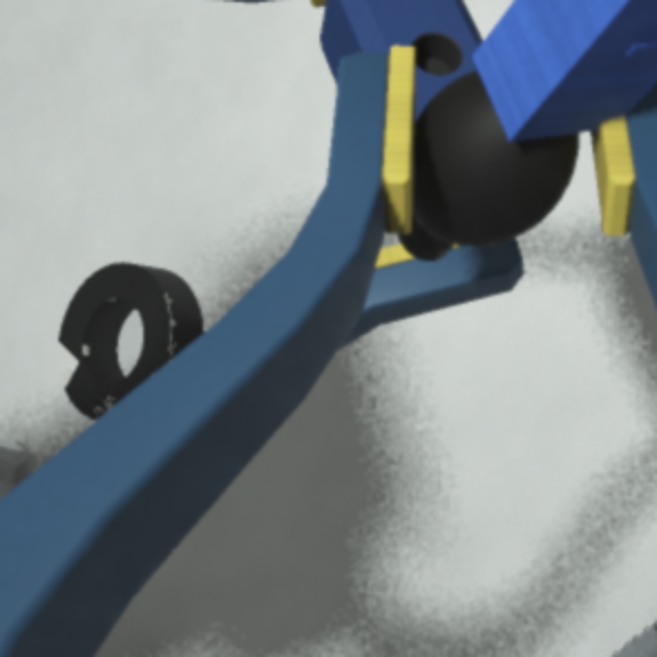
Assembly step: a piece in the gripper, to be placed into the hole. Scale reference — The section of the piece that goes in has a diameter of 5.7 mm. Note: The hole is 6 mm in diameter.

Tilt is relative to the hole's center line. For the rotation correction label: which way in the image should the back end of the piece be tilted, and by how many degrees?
Left, 13°
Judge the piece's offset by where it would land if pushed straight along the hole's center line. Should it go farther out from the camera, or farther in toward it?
Farther out from the camera, 30 mm.
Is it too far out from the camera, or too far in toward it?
Too far in toward the camera, 30 mm.
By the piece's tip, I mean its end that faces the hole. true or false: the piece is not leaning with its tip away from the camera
true
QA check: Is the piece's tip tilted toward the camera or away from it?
The tip is tilted 6° toward the camera.
